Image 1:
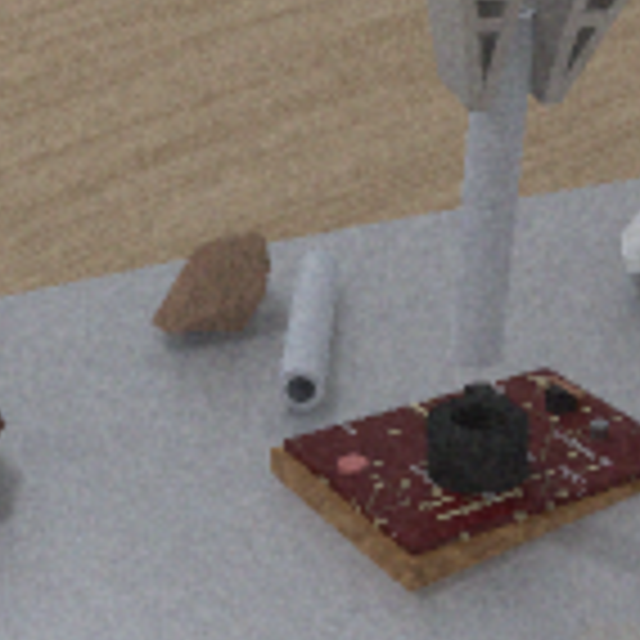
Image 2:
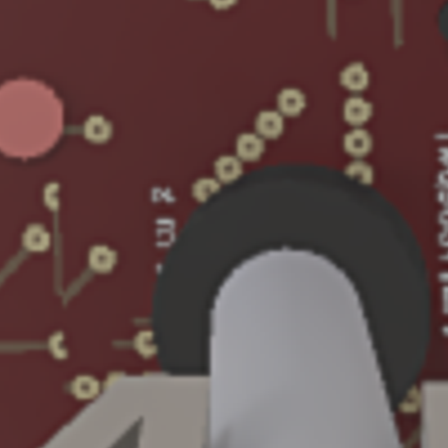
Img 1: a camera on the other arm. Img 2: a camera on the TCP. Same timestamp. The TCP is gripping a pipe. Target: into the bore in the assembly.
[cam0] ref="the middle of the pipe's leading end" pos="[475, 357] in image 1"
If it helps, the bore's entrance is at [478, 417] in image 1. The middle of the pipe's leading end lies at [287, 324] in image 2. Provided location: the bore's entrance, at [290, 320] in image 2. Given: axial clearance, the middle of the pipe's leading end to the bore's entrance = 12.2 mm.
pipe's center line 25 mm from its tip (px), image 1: [486, 236]
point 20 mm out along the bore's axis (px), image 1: [479, 324]
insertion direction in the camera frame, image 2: [0.03, -0.06, 1.00]
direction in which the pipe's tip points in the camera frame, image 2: [-0.03, -0.07, 1.00]
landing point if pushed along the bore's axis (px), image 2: [294, 296]
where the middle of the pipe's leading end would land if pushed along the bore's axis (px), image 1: [474, 414]
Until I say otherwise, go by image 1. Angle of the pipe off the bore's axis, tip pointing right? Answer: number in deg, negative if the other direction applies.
-3
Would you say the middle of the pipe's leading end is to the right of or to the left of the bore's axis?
left
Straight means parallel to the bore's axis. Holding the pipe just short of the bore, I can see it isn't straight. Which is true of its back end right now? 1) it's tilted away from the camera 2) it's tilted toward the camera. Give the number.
1
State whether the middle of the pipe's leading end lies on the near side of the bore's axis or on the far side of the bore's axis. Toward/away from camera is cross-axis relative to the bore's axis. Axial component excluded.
far side
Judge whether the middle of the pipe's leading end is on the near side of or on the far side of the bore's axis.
far side
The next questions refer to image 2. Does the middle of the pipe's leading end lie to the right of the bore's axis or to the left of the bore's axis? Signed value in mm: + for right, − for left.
+0.3
